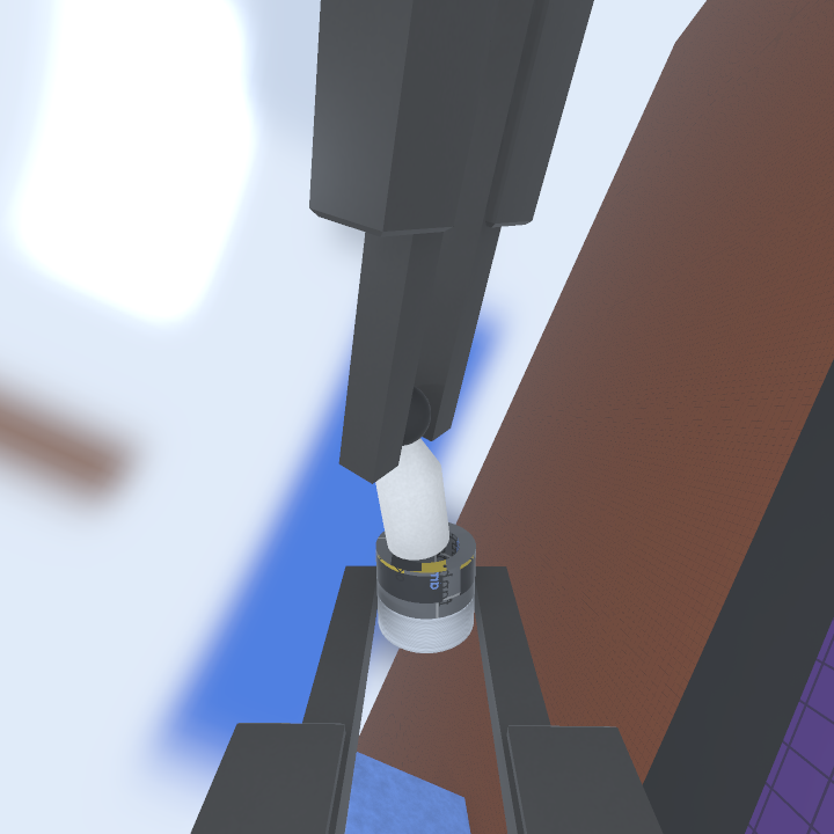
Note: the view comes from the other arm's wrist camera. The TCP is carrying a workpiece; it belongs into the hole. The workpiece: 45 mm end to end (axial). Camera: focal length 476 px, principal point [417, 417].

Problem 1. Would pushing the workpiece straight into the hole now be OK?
No. Swing the workpiece's back end 7° right and 9° away from the camera, pivoting on its leading end. Move the workpiece 1.9 mm right and 0.9 mm away from the camera. Then slide it straight in.
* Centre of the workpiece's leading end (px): [418, 539]
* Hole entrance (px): [425, 543]
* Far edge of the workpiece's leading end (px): [418, 521]
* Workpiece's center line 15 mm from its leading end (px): [411, 492]
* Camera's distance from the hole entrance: 13.3 cm
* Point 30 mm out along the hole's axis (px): [425, 437]
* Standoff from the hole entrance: 1.7 mm
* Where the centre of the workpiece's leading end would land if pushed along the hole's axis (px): [418, 545]
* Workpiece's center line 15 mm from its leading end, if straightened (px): [418, 487]
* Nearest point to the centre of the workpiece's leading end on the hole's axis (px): [425, 537]
